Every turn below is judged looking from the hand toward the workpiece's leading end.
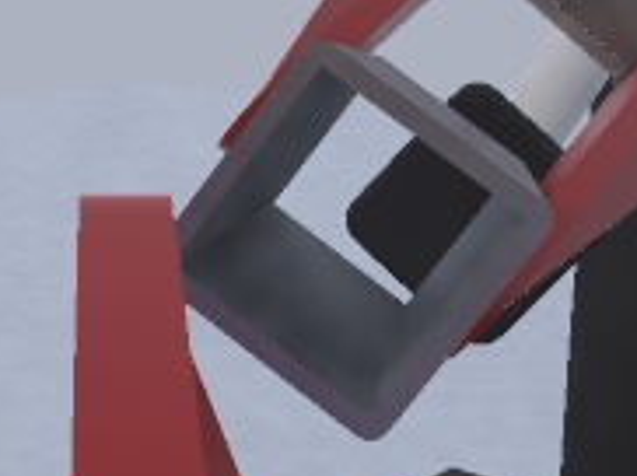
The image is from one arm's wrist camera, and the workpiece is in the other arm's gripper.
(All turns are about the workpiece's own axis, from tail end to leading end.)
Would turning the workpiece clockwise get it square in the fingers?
No

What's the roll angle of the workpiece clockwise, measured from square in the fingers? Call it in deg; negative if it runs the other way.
+5
